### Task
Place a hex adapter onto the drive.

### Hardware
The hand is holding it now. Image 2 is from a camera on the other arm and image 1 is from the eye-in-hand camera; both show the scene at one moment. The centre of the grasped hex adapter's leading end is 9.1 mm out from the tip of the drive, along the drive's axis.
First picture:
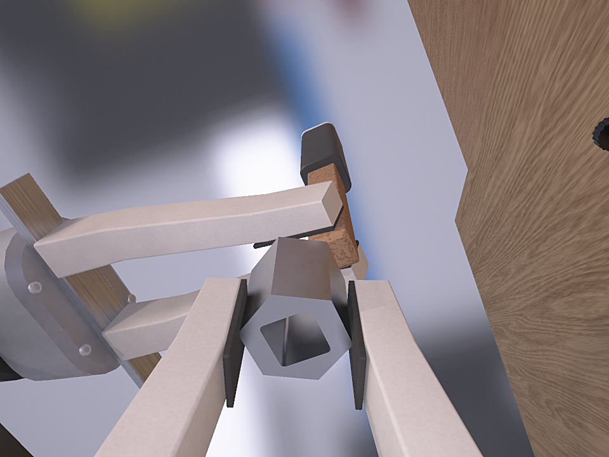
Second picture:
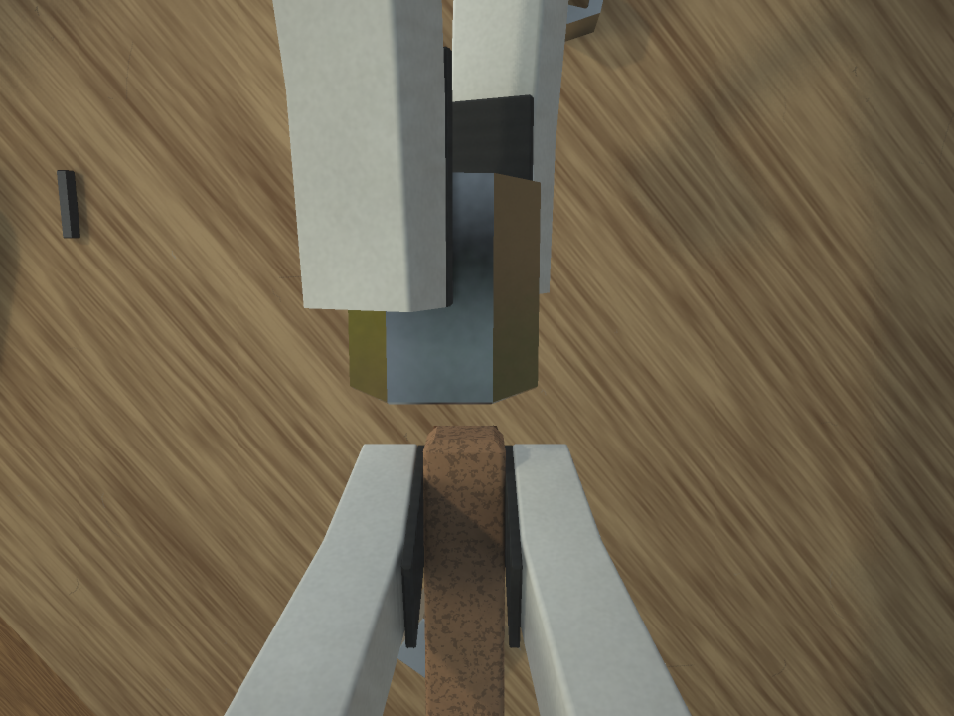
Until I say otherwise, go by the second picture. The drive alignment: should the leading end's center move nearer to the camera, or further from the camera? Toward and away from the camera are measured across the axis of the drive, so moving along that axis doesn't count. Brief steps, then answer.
The second picture: leading end at (443, 388), drive at (464, 432)
The first picture: leading end at (298, 274), drive at (334, 254)
Let g be the gap along the axis, d the offset away from the second picture's camera, and s the offset to the right in the second picture
s ≈ -3.2 mm
In the second picture it looks 6.4 mm out along the axis: 0.97 g + 0.23 d = 6.4
In the first picture it looks -11.0 mm across the axis (right is positive): 0.95 d + 0.31 s = -11.0
Solving: g = 9.1 mm, d = -10.5 mm
Answer: Further
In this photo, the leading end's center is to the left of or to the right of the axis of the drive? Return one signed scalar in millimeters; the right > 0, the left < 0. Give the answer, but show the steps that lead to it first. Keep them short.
Leading end at (443, 388), drive at (464, 432)
Gap along the axis ≈ 9.1 mm
Pushed straight on, it lands at (444, 449)
Its miss has a component of 20.7 px to the left
Scale that way ≈ 6.51 px/mm
Offset = 20.7 / 6.51 = 3.2 mm
Answer: -3.2
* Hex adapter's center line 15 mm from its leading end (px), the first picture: (297, 304)
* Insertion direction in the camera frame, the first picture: [0.01, -0.43, 0.90]
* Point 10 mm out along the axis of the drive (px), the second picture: (464, 370)
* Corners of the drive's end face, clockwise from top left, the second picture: (434, 425), (496, 425), (498, 440), (430, 440)
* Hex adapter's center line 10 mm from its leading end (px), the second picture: (443, 319)
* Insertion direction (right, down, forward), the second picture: [0.00, 0.99, 0.14]
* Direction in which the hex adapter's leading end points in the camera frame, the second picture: [0.00, 0.99, 0.14]
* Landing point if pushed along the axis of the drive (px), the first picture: (298, 259)
